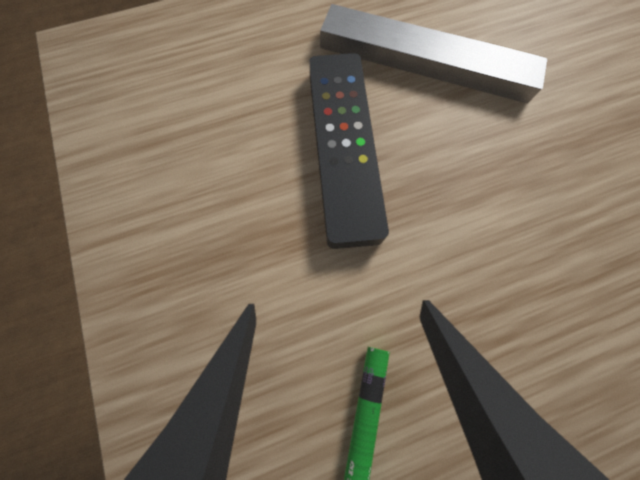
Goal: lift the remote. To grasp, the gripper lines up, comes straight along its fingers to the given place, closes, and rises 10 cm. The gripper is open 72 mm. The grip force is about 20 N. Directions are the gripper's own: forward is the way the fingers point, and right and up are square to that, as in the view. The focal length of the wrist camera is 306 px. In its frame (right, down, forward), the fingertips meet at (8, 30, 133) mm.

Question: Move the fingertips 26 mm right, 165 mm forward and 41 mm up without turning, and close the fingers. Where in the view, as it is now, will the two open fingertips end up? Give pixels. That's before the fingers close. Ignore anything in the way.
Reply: (313, 139) and (398, 138)

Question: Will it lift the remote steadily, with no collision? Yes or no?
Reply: Yes

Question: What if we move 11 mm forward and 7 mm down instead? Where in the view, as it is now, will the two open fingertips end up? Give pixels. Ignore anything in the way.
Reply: (260, 307) and (411, 304)

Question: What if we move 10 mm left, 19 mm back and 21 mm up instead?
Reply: (212, 304) and (419, 300)

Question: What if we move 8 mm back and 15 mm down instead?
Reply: (256, 350) and (421, 347)

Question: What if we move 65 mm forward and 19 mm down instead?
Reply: (275, 264) and (385, 262)
